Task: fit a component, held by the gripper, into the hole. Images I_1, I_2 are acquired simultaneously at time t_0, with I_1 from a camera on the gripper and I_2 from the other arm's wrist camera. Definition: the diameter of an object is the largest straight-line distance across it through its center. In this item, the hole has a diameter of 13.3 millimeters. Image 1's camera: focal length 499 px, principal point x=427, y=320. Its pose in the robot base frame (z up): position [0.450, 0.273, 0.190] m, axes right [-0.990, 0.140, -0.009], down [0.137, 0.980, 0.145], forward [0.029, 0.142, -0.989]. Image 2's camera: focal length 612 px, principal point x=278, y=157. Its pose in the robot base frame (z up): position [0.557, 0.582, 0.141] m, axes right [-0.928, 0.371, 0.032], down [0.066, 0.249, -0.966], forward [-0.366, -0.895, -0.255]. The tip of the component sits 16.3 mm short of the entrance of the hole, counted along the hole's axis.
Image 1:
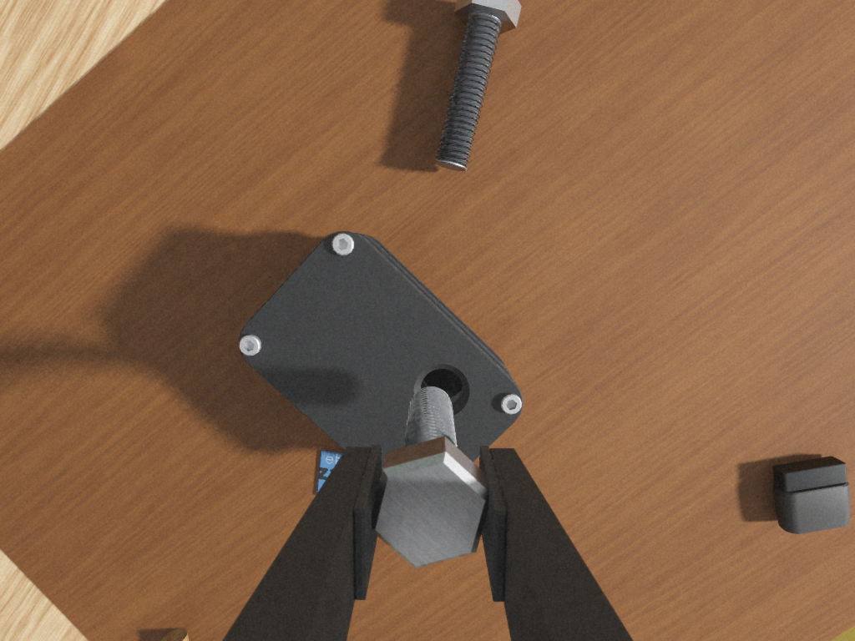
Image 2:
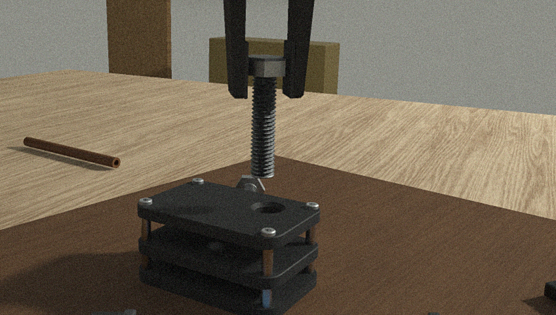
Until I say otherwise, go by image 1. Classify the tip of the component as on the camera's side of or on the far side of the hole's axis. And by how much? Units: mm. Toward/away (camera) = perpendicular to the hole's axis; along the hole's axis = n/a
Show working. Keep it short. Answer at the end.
Image 1: tip at x=430, y=406, hole at x=441, y=391
Image 2: tip at x=262, y=175, hole at x=268, y=207
Let g be the gap along the axis, d the offset away from image 1's camera, and s the offset to the right in image 1
s ≈ -3.3 mm
In image 1 it looks 3.9 mm out along the axis: 0.28 g + 0.96 d + 0.04 s = 3.9
In image 2 it looks 15.3 mm out along the axis: 0.94 g - 0.32 d + 0.09 s = 15.3
Solving: g = 16.4 mm, d = -0.6 mm
Answer: camera's side, 0.6 mm
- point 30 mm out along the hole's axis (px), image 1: x=444, y=425
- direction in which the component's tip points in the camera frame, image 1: [0.01, -0.14, 0.99]
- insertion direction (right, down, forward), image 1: [0.01, -0.14, 0.99]
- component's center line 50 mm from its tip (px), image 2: x=264, y=72
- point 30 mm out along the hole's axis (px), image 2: x=269, y=148
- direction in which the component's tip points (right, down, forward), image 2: [-0.03, 0.97, 0.26]
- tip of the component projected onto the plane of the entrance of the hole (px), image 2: x=261, y=207
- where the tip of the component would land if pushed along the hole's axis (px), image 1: x=430, y=389
